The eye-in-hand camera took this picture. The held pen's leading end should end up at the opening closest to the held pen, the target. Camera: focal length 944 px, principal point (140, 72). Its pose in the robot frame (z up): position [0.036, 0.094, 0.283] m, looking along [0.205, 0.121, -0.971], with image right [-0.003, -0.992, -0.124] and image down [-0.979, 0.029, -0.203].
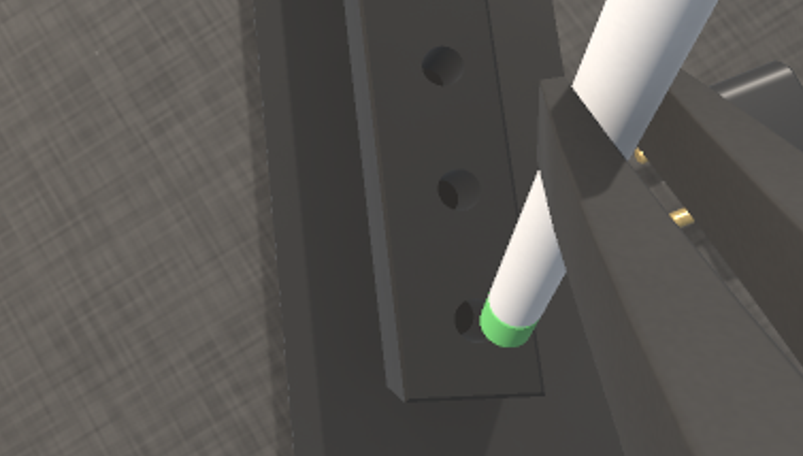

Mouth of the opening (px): (476, 320)
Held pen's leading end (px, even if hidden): (505, 325)
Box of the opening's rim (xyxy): [454, 298, 499, 342]
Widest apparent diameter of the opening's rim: 46 px
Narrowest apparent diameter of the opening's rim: 42 px
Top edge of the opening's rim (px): (475, 298)
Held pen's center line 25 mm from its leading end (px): (528, 276)
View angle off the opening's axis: 12°
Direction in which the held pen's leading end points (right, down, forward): [0.17, 0.54, 0.82]
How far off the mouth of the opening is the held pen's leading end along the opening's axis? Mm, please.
Can't tell exactly when looking along the axis: about 37 to 63 mm. A side view would settle it.
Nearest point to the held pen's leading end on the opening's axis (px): (536, 334)
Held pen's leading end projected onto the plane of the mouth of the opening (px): (452, 313)
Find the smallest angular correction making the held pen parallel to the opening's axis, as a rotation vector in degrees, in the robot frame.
[3, -21, 0]
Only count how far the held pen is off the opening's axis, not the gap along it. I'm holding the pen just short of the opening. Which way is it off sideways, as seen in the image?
Left.
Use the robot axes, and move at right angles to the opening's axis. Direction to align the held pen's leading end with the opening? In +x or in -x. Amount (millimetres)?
-x, 1.7 mm
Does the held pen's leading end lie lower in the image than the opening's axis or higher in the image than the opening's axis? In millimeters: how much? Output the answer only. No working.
Higher, 1.7 mm
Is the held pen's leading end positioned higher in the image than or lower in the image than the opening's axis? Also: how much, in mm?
Higher, 1.7 mm
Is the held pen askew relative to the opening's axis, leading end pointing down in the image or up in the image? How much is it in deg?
Down, 21°
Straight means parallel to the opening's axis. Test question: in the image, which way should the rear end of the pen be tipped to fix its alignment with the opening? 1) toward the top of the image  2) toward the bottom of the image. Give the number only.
2
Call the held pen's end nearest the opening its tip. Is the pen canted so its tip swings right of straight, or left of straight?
Right
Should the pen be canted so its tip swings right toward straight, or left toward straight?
Left
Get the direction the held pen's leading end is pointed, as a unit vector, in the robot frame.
[-0.36, -0.05, -0.93]
